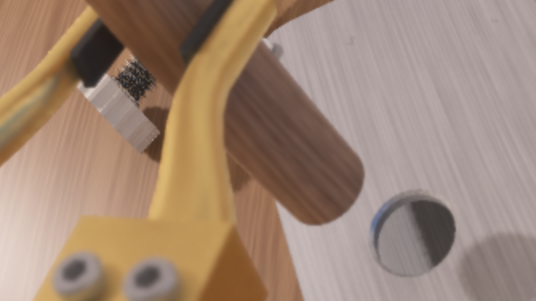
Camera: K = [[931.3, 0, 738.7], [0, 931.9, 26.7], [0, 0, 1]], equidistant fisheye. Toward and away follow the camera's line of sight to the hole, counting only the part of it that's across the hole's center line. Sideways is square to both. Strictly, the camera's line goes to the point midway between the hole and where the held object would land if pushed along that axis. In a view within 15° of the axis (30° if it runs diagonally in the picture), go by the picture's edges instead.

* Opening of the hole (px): [412, 232]
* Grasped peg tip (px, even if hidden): [330, 191]
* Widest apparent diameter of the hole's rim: 86 px
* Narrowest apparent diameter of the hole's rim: 76 px
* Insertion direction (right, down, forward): [0.02, 0.59, 0.81]
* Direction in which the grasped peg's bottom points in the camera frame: [0.14, 0.62, 0.77]
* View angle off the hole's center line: 31°
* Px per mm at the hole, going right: 5.6
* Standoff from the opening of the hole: 17 mm
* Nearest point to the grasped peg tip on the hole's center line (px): [379, 189]
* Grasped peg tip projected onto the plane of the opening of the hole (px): [366, 233]
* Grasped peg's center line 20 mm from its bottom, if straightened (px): [279, 129]

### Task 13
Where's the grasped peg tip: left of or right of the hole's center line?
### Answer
Left

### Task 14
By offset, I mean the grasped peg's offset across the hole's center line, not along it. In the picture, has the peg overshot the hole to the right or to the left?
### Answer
It has overshot to the left.

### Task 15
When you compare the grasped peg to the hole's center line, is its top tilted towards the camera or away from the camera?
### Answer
Away

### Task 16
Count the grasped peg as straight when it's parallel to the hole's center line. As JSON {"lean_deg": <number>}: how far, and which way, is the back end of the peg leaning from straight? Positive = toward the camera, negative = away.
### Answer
{"lean_deg": -7}

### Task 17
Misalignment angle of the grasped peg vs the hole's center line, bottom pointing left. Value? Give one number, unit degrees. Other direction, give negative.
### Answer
-3

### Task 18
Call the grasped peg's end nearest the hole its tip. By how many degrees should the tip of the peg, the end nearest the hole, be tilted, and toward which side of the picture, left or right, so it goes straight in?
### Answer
3° to the left
